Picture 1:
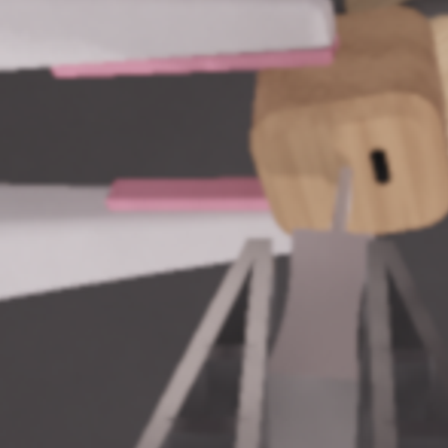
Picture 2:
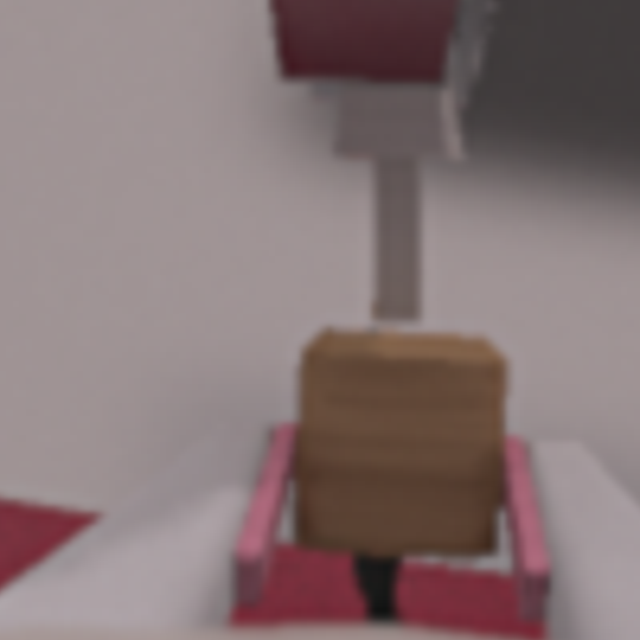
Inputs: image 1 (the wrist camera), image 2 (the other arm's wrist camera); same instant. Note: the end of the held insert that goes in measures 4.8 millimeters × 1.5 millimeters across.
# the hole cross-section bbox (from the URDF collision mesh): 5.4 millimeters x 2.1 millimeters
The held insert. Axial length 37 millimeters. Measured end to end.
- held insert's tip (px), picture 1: x=346, y=182
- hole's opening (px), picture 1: x=380, y=166
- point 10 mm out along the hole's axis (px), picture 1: x=381, y=223
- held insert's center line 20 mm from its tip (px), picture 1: x=328, y=299
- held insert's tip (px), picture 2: x=397, y=322
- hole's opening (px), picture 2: x=389, y=332
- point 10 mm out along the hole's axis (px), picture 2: x=394, y=231
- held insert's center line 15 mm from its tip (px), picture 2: x=398, y=167
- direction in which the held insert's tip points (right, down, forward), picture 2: [-0.01, 1.00, 0.05]
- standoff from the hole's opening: 1.0 mm
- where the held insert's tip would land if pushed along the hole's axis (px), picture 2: x=396, y=333
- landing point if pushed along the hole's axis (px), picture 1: x=346, y=176

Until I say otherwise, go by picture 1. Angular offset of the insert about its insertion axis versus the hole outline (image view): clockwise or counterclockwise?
clockwise

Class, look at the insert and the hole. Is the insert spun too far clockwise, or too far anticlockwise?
clockwise

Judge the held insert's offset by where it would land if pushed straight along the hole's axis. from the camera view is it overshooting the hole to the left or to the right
to the left

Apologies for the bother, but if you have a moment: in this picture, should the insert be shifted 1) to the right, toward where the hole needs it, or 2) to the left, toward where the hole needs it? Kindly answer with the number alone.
1

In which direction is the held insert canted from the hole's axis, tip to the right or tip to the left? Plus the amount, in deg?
5° right

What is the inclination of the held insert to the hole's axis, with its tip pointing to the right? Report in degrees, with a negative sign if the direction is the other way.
5

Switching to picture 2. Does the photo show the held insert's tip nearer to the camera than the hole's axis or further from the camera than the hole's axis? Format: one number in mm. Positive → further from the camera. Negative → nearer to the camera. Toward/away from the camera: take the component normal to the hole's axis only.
-4.1

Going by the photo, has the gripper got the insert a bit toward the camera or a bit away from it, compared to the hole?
A bit toward the camera, 4.1 mm.
